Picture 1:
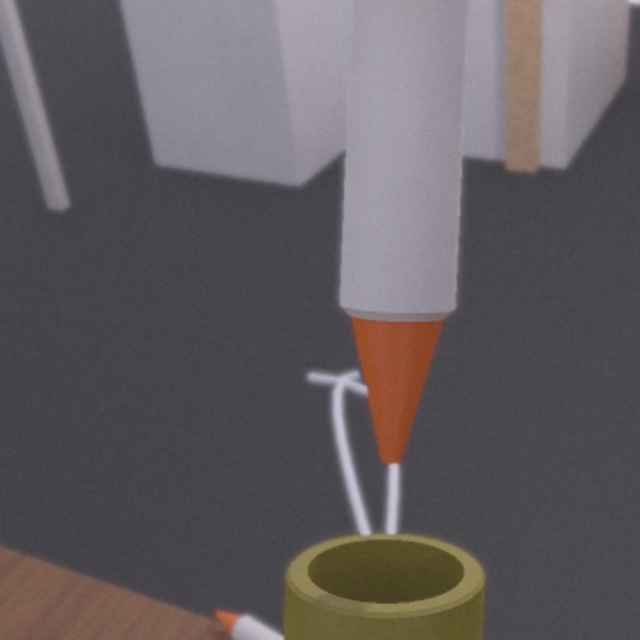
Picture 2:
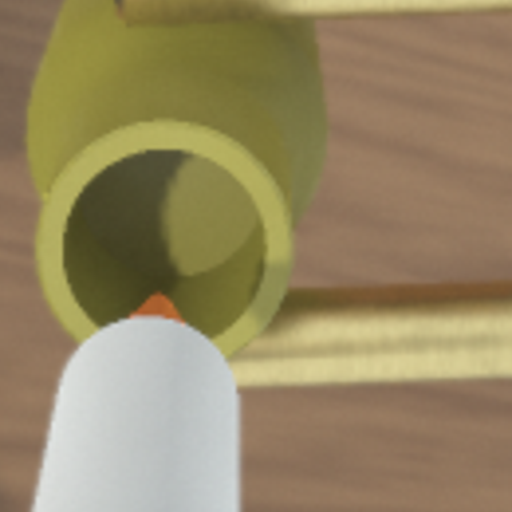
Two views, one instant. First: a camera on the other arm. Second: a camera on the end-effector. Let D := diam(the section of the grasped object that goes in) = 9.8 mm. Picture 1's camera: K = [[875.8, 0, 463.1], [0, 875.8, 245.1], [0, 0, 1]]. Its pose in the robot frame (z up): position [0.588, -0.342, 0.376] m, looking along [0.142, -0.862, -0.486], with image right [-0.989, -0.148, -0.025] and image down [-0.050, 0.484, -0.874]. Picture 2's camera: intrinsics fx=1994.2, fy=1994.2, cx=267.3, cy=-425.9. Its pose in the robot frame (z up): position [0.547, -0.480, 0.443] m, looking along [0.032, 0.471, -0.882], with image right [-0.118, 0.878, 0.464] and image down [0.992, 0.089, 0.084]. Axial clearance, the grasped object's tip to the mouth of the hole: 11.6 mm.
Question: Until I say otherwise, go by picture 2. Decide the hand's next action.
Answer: It's lined up and straight, so push it straight in.
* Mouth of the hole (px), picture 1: (386, 568)
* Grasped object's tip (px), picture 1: (391, 461)
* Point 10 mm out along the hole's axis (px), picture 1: (390, 476)
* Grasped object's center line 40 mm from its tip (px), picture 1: (407, 85)
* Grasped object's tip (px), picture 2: (158, 306)
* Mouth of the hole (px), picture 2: (164, 250)
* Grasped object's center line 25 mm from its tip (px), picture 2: (141, 465)
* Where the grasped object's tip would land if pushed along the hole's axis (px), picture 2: (164, 250)
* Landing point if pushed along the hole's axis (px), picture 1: (386, 568)
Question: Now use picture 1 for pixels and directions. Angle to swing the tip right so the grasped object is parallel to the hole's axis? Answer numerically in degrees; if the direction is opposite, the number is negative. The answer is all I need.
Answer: 0.0
